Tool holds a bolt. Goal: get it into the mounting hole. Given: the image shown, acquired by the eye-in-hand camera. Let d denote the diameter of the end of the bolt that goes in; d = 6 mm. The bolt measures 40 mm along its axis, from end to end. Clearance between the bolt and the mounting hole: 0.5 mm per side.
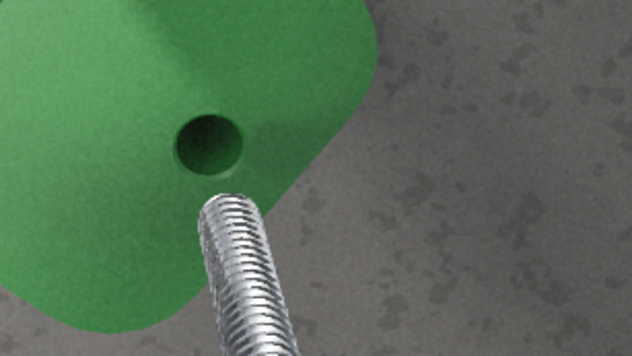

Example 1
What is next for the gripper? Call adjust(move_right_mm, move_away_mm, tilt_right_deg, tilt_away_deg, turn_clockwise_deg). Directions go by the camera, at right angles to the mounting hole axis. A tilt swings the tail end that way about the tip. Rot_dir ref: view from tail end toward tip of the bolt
adjust(-0.3, 1.3, -1, 1, 0)
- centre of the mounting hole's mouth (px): (209, 147)
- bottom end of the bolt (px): (228, 219)
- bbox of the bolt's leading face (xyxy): [197, 190, 260, 247]
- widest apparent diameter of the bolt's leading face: 63 px
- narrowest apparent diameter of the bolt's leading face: 56 px
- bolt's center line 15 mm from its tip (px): (252, 319)
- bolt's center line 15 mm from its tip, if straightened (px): (251, 323)
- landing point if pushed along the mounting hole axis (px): (210, 135)
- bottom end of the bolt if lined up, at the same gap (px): (227, 232)
